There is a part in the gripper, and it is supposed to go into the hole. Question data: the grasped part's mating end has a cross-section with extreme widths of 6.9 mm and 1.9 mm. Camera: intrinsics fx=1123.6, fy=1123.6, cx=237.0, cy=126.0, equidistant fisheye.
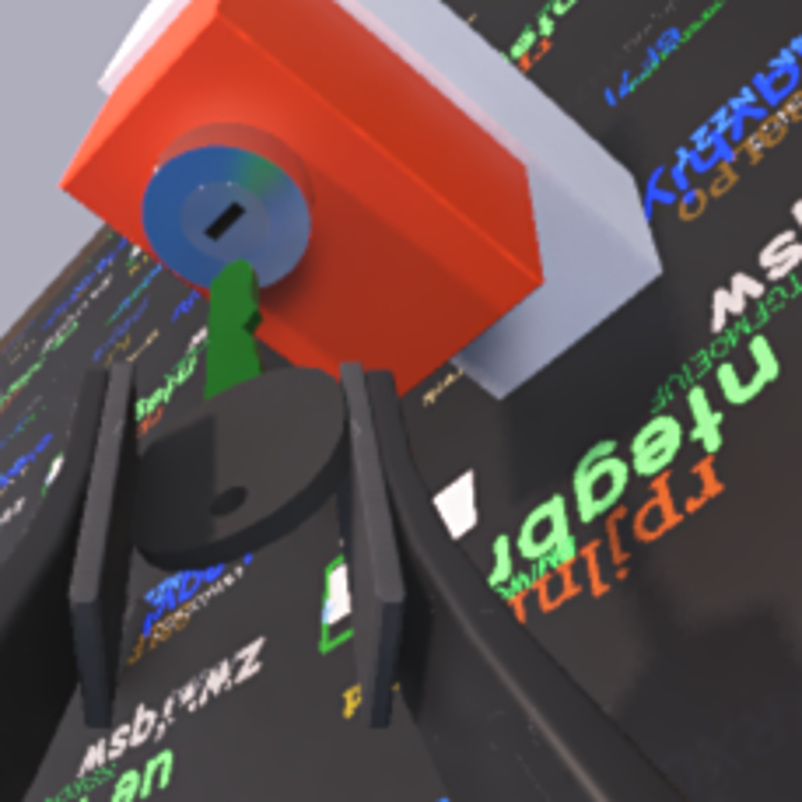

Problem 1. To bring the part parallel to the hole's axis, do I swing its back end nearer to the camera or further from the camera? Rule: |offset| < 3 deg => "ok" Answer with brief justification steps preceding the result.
If it were straight, the part would be seen about 35° from end-on
It's seen about 26° from end-on
Its back end leans 35 - 26 = 9° nearer to the camera, so its tip points further from the camera
Answer: further
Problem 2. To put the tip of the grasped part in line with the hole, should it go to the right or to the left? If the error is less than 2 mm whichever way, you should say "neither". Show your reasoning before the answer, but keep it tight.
Tip at (236, 266), hole at (224, 221)
Gap along the axis ≈ 10.1 mm
Pushed straight in, it lands at (247, 227)
Its miss has a component of 23.4 px to the right
Scale that way ≈ 7.03 px/mm
Offset = 23.4 / 7.03 = 3.3 mm
Answer: left
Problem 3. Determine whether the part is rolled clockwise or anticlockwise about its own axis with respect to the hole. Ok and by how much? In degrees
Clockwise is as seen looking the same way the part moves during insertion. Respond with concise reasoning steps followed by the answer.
Across its tip, its midline runs from (230, 270) to (243, 263)
Matched to the hole, that would run from (232, 272) to (241, 261)
So it's rolled about 20° clockwise
Answer: clockwise, 20 deg
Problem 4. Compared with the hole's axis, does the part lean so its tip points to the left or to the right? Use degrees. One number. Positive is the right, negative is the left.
-6
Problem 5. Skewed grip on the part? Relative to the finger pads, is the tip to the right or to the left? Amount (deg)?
0 deg
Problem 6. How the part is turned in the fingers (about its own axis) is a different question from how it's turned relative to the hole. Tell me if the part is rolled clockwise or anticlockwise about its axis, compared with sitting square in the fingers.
anticlockwise
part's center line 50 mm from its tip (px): (236, 492)
